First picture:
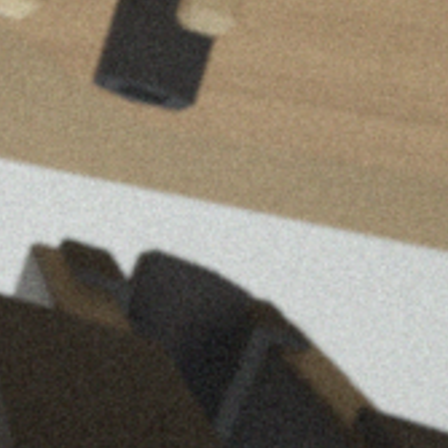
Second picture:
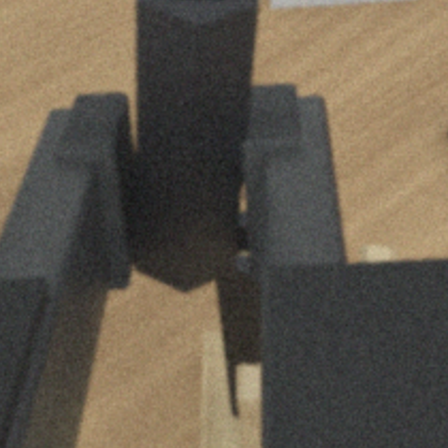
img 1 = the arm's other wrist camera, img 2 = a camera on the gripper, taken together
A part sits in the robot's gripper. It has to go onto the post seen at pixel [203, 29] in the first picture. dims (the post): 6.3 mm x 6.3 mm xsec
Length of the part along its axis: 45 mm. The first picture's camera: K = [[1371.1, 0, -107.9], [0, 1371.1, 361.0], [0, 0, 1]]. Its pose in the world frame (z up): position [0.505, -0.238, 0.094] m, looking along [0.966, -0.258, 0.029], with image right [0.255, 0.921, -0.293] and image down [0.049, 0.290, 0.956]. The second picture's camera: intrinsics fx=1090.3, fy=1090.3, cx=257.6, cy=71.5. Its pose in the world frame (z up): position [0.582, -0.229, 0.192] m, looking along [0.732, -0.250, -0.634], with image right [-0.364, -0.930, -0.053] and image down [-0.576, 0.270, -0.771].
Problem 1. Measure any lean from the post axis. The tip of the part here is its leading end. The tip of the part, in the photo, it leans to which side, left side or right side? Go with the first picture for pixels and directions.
right
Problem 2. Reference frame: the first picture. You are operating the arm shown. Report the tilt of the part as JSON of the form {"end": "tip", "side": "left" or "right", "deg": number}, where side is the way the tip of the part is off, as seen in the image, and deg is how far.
{"end": "tip", "side": "right", "deg": 7}
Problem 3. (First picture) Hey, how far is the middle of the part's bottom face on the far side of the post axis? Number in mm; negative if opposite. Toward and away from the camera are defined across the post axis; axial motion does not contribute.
2.9
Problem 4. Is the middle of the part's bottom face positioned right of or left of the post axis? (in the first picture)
Right
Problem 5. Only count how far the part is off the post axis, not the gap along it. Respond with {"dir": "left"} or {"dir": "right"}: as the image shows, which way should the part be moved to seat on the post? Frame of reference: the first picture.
{"dir": "left"}
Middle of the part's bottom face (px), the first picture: [195, 270]
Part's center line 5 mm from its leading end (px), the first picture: [179, 306]
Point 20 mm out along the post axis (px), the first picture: [155, 182]
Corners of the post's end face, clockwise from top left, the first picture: [178, 26], [190, 18], [229, 31], [216, 39]
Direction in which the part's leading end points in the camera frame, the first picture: [0.41, -0.91, -0.01]
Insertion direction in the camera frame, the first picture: [0.29, -0.96, -0.03]
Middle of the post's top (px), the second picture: [256, 376]
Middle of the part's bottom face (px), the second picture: [184, 250]
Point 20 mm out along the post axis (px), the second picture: [249, 293]
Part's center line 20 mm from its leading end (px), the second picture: [189, 146]
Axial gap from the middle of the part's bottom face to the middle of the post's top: 29.0 mm
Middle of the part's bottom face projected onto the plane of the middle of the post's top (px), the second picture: [202, 374]
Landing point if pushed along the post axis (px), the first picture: [264, 51]
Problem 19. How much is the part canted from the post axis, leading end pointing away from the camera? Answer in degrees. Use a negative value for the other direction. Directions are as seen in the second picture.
1
